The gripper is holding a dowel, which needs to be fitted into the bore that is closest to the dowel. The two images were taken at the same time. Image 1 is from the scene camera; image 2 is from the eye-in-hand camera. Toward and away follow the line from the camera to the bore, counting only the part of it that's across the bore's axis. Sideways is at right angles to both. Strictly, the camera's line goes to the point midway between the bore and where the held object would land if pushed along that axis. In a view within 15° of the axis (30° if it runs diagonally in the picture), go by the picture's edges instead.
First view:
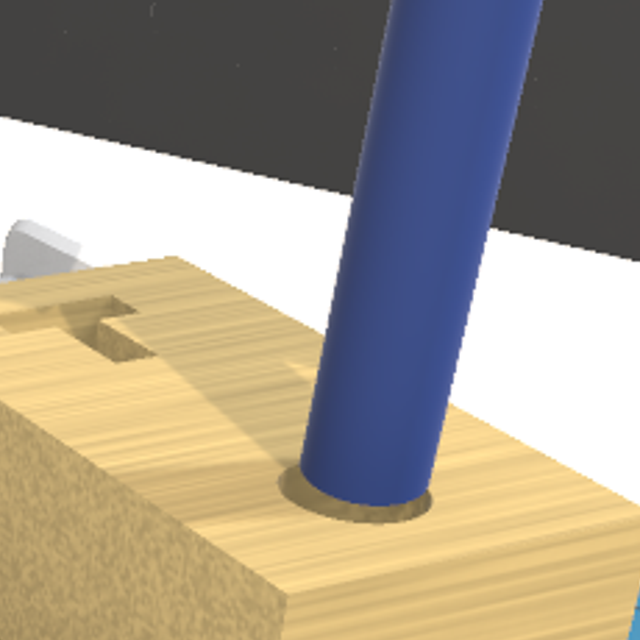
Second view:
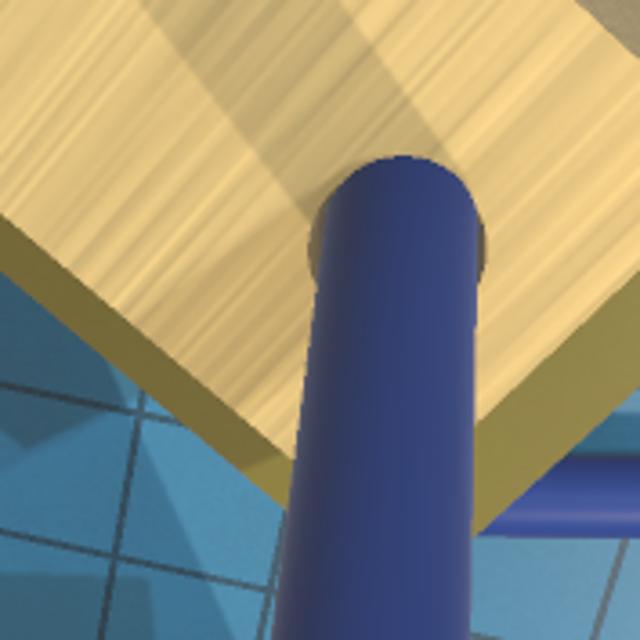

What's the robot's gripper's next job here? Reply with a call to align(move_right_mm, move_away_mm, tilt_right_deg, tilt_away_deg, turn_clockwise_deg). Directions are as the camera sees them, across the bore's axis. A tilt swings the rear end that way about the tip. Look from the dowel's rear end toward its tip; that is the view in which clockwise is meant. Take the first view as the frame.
align(-0.4, -1.8, -2, 8, 0)
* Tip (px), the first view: (364, 471)
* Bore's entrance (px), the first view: (354, 491)
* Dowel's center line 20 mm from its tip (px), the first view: (418, 222)
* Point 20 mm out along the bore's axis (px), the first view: (402, 225)
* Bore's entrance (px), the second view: (396, 251)
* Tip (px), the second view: (400, 226)
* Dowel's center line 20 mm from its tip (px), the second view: (387, 403)
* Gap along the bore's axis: 0.09 cm
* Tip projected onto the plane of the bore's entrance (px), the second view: (401, 222)
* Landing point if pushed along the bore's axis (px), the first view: (362, 482)
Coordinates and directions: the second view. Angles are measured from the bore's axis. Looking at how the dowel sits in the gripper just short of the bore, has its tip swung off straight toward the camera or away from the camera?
Its tip has swung 7° toward the camera.
